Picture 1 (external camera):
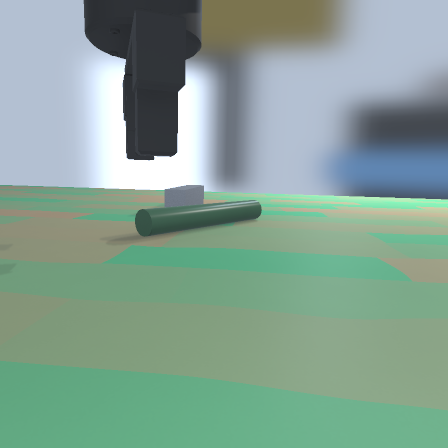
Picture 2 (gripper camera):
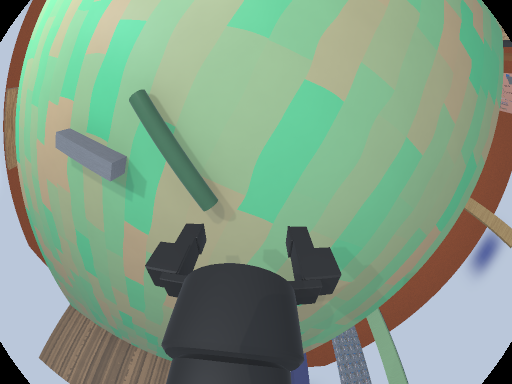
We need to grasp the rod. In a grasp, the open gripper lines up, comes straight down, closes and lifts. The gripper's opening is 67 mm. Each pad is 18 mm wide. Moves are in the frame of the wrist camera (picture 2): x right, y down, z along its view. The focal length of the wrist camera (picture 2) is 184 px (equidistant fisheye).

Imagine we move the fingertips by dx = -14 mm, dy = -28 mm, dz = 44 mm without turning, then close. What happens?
A finger hits the rod on the way in.

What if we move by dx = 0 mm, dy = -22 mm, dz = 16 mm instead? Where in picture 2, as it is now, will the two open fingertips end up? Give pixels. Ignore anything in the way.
(209, 204) and (284, 205)

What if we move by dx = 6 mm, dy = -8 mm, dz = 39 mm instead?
(220, 216) and (286, 217)

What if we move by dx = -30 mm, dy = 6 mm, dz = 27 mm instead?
(184, 231) and (250, 234)

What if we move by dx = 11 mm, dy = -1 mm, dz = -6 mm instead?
(216, 233) and (301, 235)

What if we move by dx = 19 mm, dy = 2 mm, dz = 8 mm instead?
(229, 232) and (306, 233)

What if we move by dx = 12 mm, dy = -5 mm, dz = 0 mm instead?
(219, 226) and (301, 227)

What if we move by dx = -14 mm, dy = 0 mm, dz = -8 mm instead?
(186, 233) and (270, 237)

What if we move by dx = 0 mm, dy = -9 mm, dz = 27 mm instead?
(212, 216) and (282, 218)
